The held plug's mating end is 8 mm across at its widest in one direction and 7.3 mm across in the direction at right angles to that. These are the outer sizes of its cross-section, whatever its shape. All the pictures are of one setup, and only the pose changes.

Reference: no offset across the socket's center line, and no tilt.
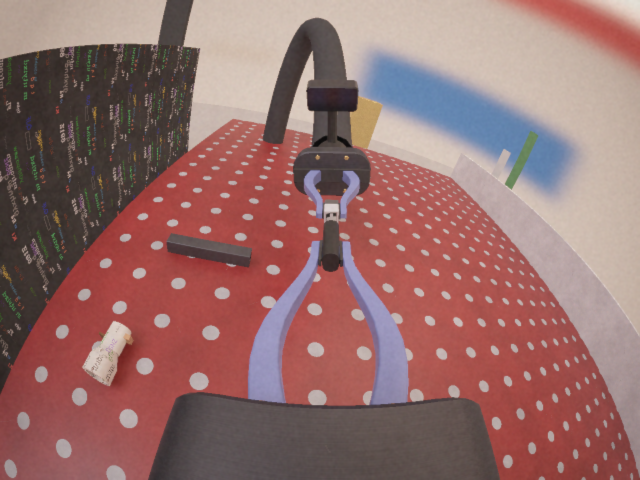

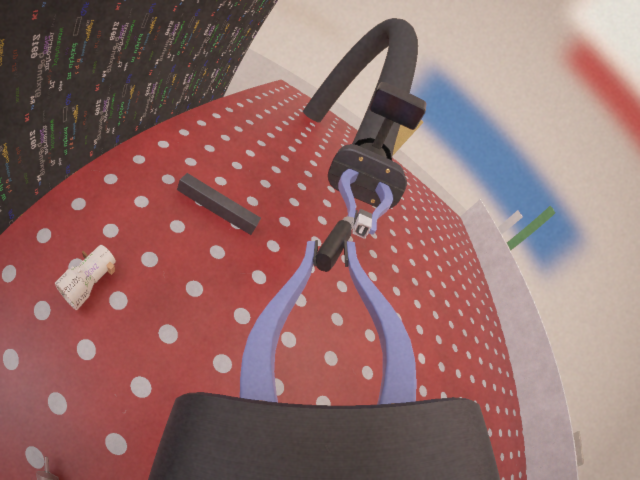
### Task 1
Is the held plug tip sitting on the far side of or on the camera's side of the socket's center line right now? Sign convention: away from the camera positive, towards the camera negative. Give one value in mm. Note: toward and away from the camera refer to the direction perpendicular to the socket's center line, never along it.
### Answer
-6.6
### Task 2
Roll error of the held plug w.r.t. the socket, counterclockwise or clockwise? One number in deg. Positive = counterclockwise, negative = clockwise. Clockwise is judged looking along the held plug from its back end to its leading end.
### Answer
20
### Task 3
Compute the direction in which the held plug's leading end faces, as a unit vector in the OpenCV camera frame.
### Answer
[0.36, -0.50, 0.79]

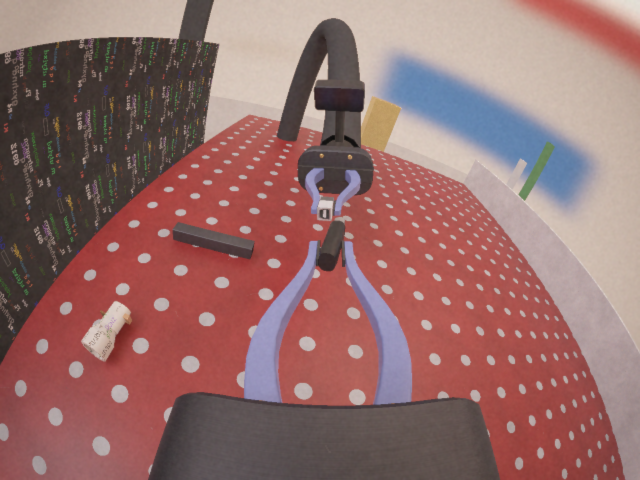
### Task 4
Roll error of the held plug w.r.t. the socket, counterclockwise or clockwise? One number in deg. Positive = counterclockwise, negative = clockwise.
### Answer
1
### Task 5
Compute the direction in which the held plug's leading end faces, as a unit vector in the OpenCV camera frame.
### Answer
[0.20, -0.49, 0.85]

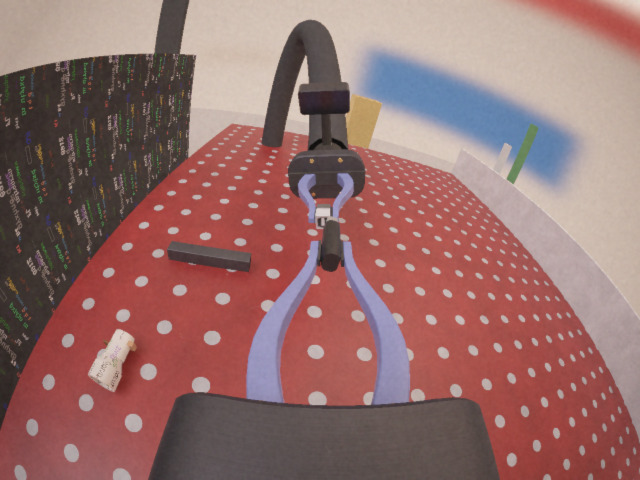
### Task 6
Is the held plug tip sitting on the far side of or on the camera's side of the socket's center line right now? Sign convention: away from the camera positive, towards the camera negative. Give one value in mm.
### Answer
-4.0
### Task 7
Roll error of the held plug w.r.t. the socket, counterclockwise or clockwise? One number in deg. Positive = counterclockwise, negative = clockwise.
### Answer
-18
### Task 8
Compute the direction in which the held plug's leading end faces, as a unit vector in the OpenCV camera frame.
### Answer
[0.03, -0.50, 0.86]

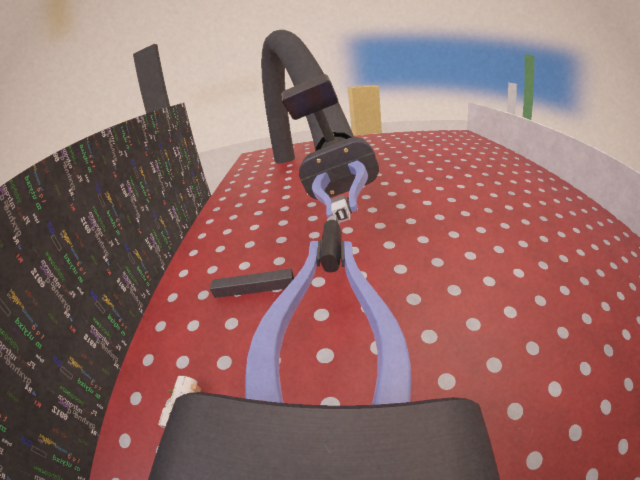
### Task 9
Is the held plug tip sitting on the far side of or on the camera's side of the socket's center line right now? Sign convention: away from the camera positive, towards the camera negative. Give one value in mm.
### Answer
3.9
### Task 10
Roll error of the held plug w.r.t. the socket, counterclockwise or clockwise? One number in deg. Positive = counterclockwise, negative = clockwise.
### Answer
-2
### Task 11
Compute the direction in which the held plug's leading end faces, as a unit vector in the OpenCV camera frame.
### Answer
[0.07, -0.52, 0.85]

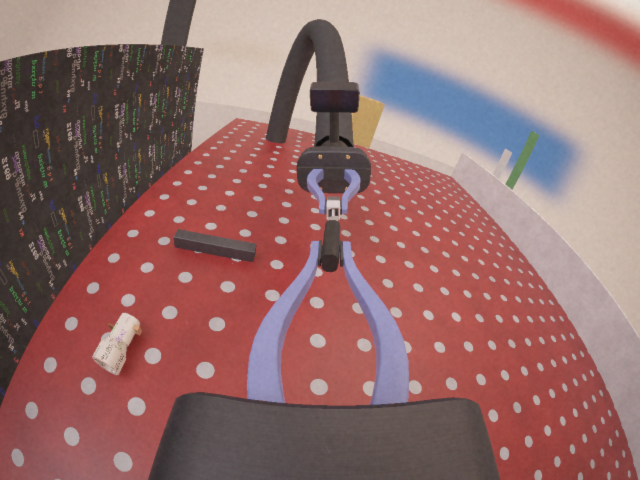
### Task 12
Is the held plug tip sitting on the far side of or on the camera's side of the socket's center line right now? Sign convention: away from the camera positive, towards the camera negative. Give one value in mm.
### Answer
-3.1
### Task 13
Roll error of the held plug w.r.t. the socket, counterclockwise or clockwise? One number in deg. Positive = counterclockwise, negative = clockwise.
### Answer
0
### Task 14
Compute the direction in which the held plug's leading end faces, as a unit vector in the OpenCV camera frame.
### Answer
[0.07, -0.52, 0.85]

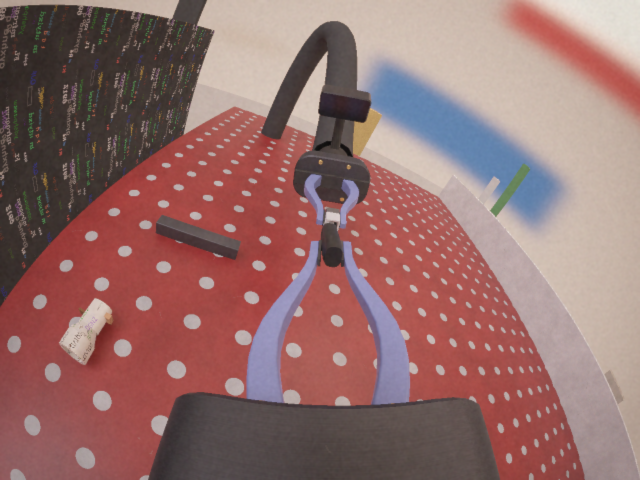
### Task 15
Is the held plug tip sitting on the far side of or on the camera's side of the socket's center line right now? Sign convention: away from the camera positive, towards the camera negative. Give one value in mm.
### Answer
-3.2
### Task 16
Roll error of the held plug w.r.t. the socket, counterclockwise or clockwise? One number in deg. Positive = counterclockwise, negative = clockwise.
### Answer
-2
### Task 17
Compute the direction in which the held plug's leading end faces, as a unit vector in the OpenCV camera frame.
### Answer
[-0.05, -0.36, 0.93]

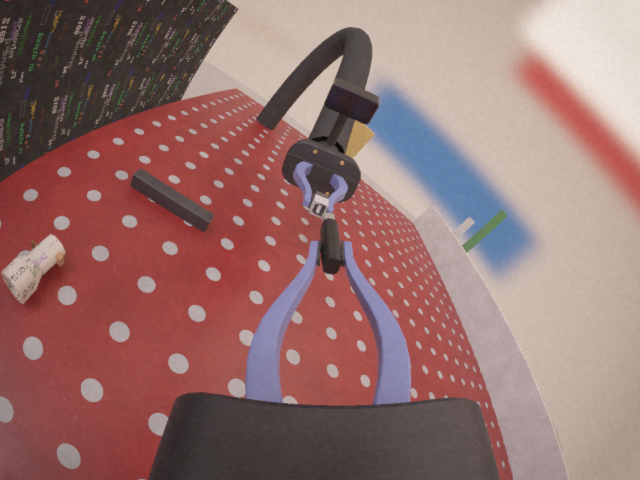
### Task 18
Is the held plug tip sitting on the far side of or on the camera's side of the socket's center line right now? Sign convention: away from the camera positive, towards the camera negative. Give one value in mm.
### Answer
4.5
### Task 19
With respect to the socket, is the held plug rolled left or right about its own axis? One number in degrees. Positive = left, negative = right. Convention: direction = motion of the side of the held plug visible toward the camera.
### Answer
8
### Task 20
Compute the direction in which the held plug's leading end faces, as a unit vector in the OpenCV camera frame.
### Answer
[-0.03, -0.60, 0.80]
